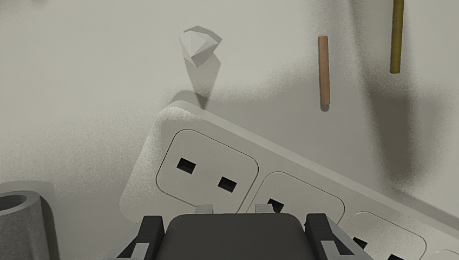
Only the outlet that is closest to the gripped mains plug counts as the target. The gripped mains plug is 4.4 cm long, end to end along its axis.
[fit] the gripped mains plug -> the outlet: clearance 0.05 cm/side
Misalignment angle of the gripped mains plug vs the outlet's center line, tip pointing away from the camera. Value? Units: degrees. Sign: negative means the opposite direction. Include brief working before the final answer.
Tip at [234, 208]
30 mm back along its center line: [234, 257]
If it were straight, that would be at [235, 256]
The difference has a component of 0.8 px away from the camera
At about 3.09 px/mm, that's 0.8 / 3.09 = 0.3 mm
Its back end leans asin(0.3 / 30) = 1° that way, so its tip points toward the camera
Final answer: -1
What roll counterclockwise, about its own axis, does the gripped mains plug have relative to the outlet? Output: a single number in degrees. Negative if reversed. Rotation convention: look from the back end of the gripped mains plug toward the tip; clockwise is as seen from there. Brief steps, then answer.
Across its tip, its midline runs from [196, 208] to [271, 207]
Matched to the outlet, that would run from [200, 193] to [267, 223]
So it's rolled about 27° counterclockwise
Final answer: 27
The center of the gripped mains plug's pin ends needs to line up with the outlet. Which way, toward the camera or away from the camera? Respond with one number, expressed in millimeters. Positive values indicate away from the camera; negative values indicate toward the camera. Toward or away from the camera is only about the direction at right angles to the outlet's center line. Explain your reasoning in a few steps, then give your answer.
Tip at [234, 208], outlet at [206, 175]
Gap along the axis ≈ 34.8 mm
Pushed straight in, it lands at [233, 175]
Its miss has a component of 2.5 px toward the camera
Scale that way ≈ 1.94 px/mm
Offset = 2.5 / 1.94 = 1.3 mm
Final answer: 1.3
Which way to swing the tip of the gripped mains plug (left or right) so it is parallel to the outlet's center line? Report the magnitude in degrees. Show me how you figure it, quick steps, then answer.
Tip at [234, 208]
30 mm back along its center line: [234, 257]
If it were straight, that would be at [235, 256]
The difference has a component of 0.1 px right
At about 3.48 px/mm, that's 0.1 / 3.48 = 0.0 mm
Its back end leans asin(0.0 / 30) = 0° that way
Final answer: 0 degrees
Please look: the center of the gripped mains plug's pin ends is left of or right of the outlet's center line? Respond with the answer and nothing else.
Right
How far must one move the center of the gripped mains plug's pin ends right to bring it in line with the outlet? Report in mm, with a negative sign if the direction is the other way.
-12.9
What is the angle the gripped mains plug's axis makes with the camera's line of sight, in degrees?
27 degrees
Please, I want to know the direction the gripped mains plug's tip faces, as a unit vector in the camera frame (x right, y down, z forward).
[0.01, -0.23, 0.97]
